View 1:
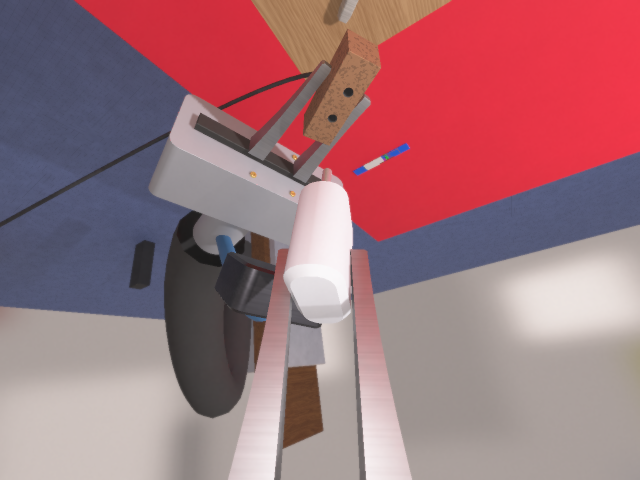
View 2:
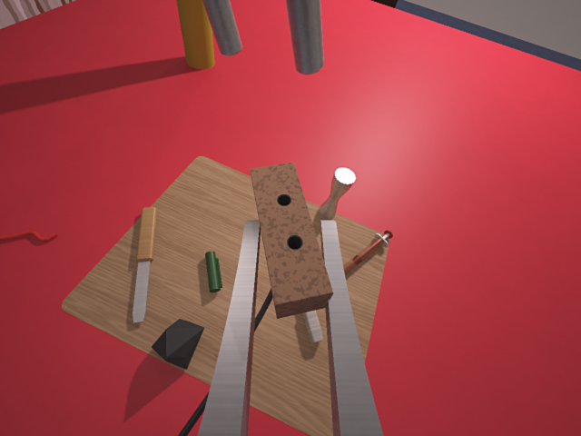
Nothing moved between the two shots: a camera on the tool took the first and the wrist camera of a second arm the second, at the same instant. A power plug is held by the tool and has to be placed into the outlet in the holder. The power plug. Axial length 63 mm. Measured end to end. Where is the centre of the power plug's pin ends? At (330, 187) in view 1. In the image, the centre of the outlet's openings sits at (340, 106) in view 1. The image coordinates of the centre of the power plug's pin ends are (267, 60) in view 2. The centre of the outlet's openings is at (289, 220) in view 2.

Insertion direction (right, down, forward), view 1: [0.01, -0.87, 0.49]
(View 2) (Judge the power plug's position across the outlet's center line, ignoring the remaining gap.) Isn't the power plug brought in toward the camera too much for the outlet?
Yes
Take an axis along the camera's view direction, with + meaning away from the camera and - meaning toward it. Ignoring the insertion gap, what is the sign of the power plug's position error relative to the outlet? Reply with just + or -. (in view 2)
-
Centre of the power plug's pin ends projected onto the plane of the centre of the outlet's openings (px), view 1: (329, 107)
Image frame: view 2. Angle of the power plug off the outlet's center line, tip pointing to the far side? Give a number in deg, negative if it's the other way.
-6
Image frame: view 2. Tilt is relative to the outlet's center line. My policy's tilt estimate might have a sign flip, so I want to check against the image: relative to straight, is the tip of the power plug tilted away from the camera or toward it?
The tip is tilted toward the camera.
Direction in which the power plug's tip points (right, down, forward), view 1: [0.09, -0.76, 0.64]
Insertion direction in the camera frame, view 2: [-0.01, 0.52, 0.85]
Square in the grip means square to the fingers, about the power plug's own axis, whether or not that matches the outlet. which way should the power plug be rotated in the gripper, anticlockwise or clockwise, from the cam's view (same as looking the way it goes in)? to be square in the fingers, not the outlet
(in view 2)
clockwise
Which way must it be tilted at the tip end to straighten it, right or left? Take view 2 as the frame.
left
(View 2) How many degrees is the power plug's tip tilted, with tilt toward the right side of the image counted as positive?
10°
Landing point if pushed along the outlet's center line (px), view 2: (278, 230)
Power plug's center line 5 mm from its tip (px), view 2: (259, 25)
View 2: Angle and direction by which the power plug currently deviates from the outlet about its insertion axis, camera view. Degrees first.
36° counterclockwise
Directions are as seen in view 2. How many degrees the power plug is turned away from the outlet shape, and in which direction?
36° counterclockwise
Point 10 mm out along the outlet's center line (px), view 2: (289, 205)
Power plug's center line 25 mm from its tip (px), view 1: (326, 224)
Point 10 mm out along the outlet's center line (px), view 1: (340, 117)
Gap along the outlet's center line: 60.6 mm
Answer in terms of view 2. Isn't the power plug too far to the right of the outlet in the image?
No
